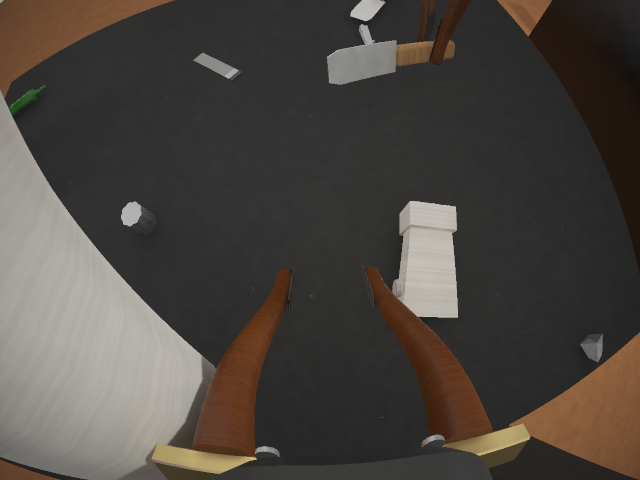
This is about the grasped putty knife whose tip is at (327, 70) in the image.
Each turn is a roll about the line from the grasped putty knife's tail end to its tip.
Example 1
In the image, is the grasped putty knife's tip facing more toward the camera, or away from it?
Toward
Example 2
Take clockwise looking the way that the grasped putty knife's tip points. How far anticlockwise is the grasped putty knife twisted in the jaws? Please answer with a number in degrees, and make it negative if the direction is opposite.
-9
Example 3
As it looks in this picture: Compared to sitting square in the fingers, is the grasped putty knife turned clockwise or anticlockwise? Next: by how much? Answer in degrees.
Anticlockwise, 9 degrees
